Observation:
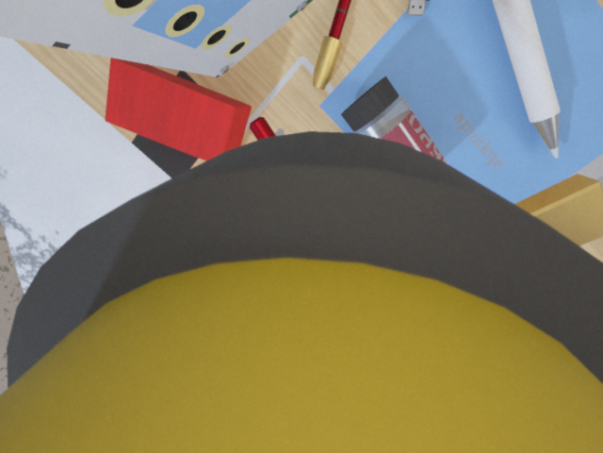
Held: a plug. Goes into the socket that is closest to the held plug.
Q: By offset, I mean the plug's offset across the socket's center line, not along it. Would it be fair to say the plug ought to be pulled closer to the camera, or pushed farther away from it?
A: pulled
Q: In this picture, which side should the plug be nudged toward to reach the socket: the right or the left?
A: It should be nudged toward the right.
